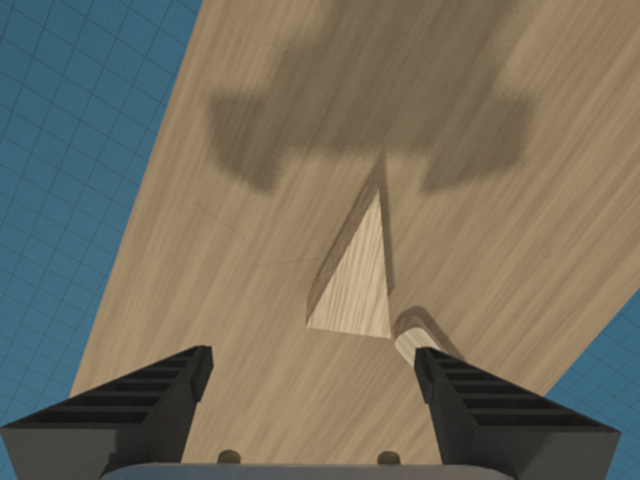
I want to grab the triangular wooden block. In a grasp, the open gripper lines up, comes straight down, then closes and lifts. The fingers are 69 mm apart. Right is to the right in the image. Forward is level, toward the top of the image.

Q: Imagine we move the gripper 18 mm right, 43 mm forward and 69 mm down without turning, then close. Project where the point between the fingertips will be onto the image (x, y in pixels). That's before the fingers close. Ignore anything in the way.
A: (354, 185)

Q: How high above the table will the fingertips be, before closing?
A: 8 mm

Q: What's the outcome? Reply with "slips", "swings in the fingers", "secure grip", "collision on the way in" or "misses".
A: secure grip

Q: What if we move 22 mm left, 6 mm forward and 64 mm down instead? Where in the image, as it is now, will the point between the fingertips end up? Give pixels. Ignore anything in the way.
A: (269, 262)

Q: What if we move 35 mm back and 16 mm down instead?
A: (314, 402)

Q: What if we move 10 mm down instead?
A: (314, 339)

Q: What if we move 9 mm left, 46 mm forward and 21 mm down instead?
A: (289, 210)
